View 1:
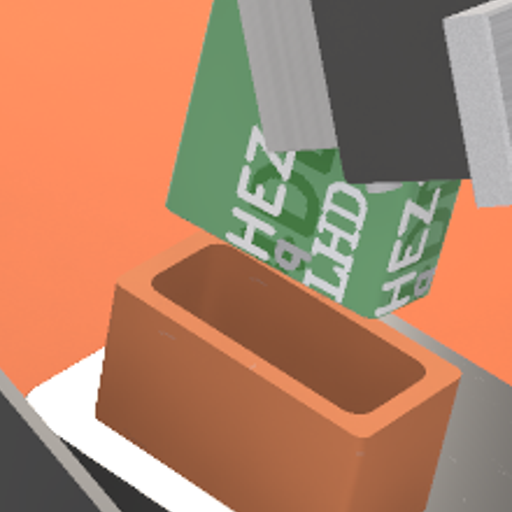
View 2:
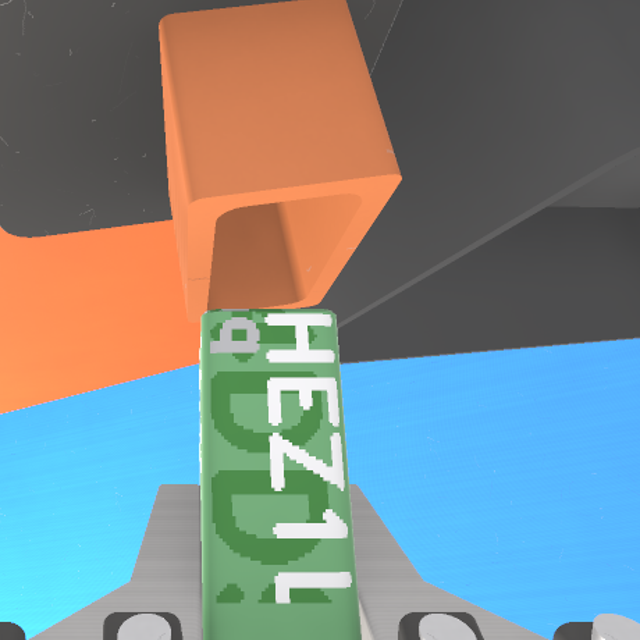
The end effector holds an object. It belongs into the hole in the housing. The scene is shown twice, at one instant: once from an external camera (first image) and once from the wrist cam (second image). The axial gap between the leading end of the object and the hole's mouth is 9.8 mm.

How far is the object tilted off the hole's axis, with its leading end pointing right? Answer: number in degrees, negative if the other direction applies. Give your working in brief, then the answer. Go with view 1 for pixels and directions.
Leading end at x=294, y=249
10 mm back along its center line: x=311, y=188
If it were straight, that would be at x=307, y=193
The difference has a component of 2.8 px right
At about 7.09 px/mm, that's 2.8 / 7.09 = 0.4 mm
Its rear end leans asin(0.4 / 10) = 2° that way, so its leading end points left
Answer: -2
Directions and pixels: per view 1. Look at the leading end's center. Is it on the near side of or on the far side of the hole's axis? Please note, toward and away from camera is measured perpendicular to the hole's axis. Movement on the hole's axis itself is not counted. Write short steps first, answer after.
View 1: leading end at x=294, y=249, hole at x=286, y=326
View 2: leading end at x=254, y=342, hole at x=270, y=266
Let g be the gap along the axis, d the offset away from view 1's camera, and s the offset to the right in view 1
s ≈ -1.2 mm
In view 1 it looks 11.0 mm out along the axis: 0.8 g + 0.6 d = 11.0
In view 2 it looks -4.5 mm across the axis (right is positive): -0.93 d - 0.35 s = -4.5
Solving: g = 9.8 mm, d = 5.3 mm
Answer: Far side
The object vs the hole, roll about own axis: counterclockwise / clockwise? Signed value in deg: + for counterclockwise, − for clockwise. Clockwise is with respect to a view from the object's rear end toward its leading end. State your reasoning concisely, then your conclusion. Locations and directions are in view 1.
Across its leading end, its midline runs from x=193, y=195 to x=401, y=307
Matched to the hole, that would run from x=194, y=194 to x=400, y=307
So it's rolled about 1° counterclockwise
Answer: 1
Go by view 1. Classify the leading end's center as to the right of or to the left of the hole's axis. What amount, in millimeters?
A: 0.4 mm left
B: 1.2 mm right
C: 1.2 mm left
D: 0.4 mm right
C
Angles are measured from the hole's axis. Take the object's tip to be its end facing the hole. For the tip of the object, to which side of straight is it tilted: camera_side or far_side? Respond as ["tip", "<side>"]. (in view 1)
["tip", "camera_side"]
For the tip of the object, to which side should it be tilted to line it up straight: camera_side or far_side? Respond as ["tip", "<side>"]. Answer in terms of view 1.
["tip", "far_side"]
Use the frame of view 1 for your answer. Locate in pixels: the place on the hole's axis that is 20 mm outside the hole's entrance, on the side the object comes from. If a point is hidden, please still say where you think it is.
x=311, y=214
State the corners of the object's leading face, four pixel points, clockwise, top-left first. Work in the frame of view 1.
x=162, y=207, x=223, y=182, x=430, y=293, x=371, y=321
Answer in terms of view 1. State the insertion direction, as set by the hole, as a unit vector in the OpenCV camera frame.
[-0.06, 0.75, 0.66]
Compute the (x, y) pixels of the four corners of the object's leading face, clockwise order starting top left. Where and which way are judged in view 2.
x=205, y=308, x=335, y=308, x=286, y=365, x=201, y=365
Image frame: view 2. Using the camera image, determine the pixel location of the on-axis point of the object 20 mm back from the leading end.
x=259, y=492
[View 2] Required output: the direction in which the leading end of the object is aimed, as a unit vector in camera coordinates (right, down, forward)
[0.00, -0.95, 0.33]
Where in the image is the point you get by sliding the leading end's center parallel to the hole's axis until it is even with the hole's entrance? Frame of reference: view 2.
x=242, y=279
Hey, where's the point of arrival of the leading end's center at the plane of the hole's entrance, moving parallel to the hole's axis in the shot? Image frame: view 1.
x=283, y=304
